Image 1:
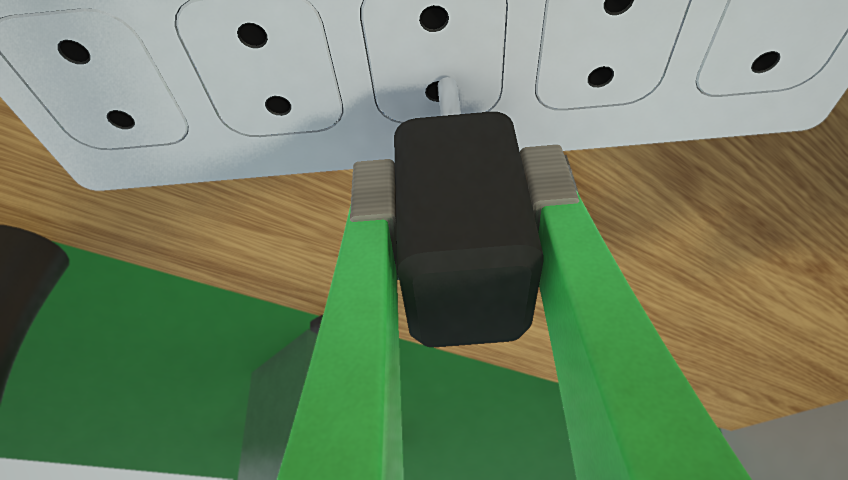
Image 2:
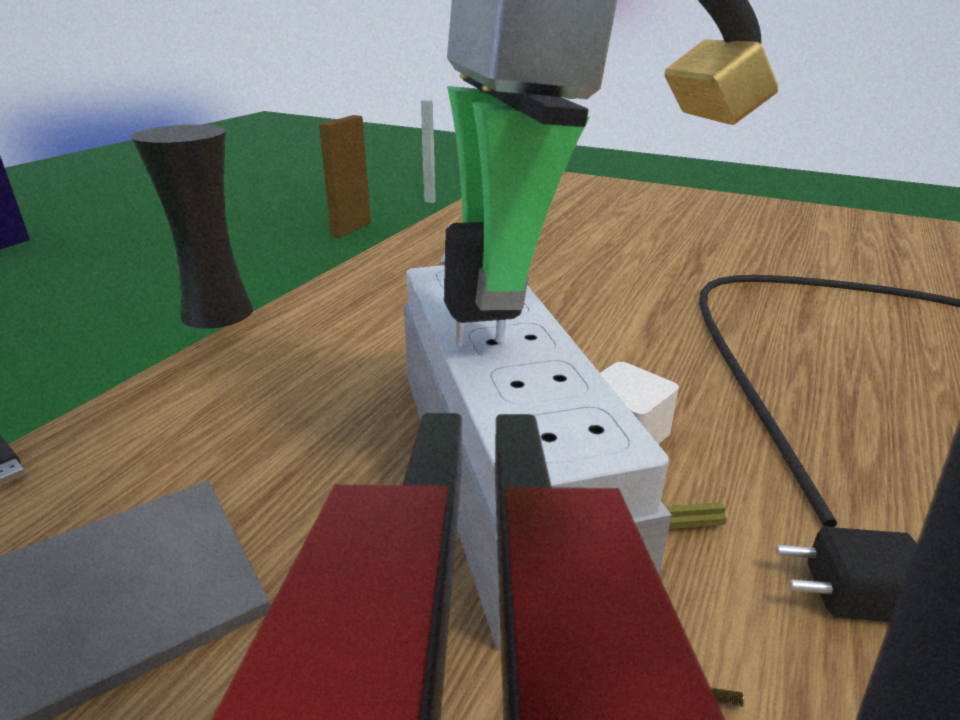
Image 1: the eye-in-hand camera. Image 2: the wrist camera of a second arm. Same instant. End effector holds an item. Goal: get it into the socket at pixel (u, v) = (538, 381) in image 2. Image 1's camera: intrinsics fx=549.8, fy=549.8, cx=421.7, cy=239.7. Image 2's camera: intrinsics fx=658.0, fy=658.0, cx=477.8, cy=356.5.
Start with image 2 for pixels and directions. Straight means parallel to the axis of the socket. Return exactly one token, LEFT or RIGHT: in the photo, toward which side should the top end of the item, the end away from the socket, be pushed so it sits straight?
LEFT
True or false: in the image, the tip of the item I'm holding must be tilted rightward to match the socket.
True
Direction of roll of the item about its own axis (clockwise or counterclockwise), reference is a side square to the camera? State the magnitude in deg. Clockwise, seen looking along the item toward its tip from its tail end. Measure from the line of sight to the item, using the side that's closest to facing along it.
counterclockwise, 17 deg
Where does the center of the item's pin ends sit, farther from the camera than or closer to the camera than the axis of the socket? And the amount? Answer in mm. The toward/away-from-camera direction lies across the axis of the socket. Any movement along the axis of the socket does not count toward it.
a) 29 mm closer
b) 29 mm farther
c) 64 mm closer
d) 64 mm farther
b
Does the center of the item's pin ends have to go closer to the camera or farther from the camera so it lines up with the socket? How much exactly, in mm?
closer, 29 mm
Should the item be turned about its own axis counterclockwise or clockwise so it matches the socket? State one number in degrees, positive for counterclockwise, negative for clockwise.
0
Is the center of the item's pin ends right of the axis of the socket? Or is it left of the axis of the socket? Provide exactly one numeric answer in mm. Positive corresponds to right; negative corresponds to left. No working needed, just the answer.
-26
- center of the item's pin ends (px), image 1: [448, 116]
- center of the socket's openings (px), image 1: [609, 41]
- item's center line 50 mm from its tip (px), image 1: [469, 290]
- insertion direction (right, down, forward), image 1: [-0.05, -0.82, 0.57]
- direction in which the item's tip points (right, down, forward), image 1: [-0.05, -0.79, 0.61]
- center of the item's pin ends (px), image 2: [480, 343]
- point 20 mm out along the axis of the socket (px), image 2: [541, 339]
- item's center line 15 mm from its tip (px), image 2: [481, 313]
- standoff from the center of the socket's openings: 2 mm
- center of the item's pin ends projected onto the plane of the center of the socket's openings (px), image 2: [480, 346]
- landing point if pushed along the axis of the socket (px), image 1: [447, 111]
